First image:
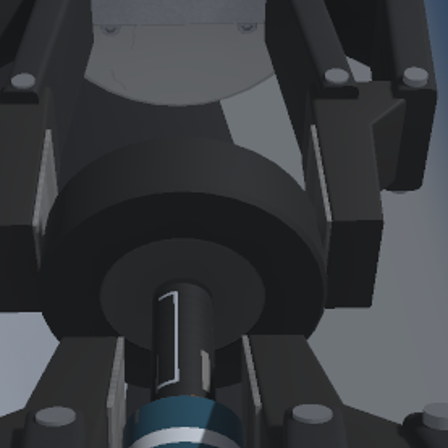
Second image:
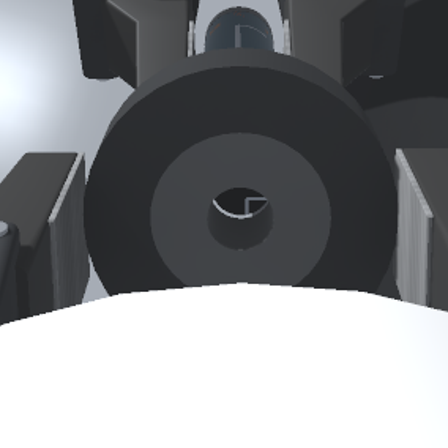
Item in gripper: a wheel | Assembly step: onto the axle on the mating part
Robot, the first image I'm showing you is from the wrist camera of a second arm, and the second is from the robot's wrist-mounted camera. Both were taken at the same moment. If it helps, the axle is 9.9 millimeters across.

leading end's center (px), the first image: [182, 300]
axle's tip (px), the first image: [182, 304]
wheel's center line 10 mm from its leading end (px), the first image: [182, 258]
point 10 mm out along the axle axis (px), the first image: [181, 263]
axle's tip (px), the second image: [241, 187]
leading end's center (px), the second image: [240, 189]
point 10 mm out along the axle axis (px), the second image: [241, 210]
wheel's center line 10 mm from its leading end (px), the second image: [240, 212]
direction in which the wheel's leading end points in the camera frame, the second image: [0.01, -0.22, 0.97]
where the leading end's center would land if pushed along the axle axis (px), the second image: [240, 186]
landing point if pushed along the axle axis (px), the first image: [182, 304]
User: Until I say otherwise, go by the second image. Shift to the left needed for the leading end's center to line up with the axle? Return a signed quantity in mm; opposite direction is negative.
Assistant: -0.1
